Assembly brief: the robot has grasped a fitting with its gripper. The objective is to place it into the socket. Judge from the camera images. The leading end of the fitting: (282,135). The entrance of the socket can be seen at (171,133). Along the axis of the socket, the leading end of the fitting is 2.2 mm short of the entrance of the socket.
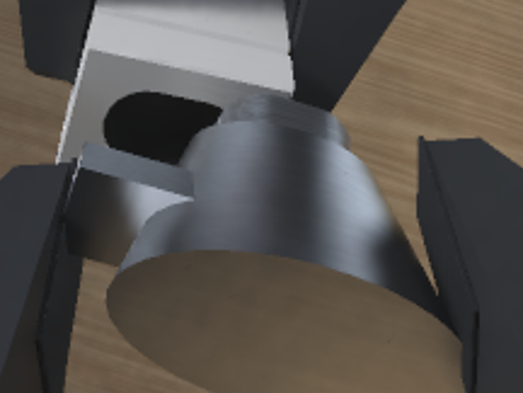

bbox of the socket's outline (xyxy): [102, 91, 239, 174]
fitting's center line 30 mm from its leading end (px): (291,325)
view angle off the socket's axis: 41°
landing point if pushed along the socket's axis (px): (281,124)

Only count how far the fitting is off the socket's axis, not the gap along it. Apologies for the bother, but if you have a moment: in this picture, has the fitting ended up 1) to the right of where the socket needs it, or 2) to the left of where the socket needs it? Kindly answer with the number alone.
1

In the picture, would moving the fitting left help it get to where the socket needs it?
Yes

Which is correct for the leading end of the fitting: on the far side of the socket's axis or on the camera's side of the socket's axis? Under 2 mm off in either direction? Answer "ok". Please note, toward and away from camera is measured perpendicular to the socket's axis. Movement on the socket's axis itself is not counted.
ok

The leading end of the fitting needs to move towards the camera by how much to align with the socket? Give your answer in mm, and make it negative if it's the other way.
-1.2

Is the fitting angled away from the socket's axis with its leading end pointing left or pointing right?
right

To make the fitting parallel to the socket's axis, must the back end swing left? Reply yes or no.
no

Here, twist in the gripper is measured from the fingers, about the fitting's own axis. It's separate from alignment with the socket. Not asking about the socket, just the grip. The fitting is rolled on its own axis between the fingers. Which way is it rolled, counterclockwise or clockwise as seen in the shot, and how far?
Clockwise, 21°

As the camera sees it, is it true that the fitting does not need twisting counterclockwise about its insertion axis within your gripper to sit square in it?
No

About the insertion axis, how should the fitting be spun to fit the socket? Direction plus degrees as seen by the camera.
CCW 2°

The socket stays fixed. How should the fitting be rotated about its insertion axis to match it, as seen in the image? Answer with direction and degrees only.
counterclockwise 2 degrees

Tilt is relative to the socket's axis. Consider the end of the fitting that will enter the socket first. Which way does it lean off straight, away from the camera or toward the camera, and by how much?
Away from the camera, 3°
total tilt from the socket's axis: 4°
